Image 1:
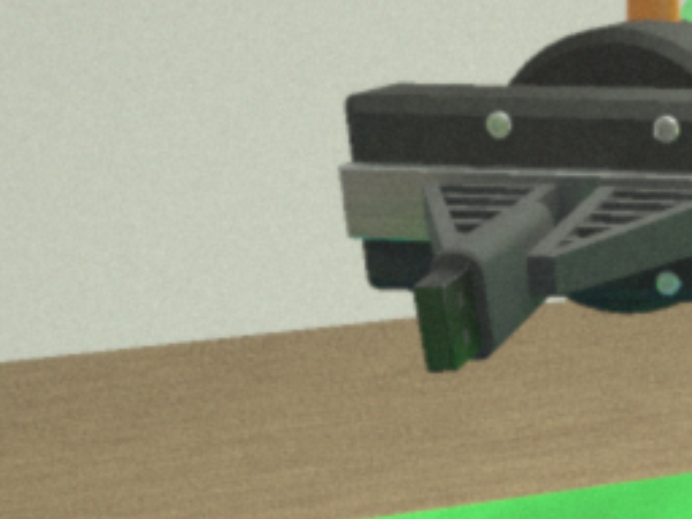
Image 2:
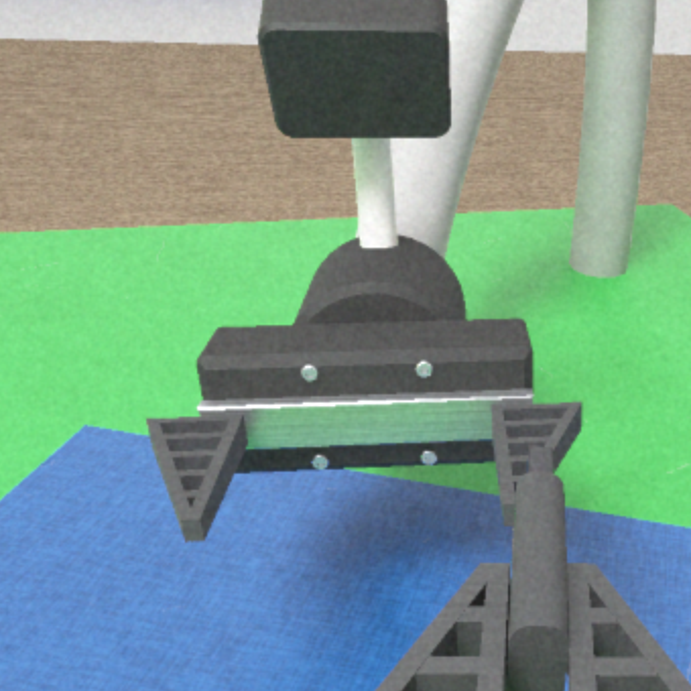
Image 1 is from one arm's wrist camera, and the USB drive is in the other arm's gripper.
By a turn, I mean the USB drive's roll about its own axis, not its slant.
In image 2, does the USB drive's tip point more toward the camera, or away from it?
Away

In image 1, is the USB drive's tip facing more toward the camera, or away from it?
Toward
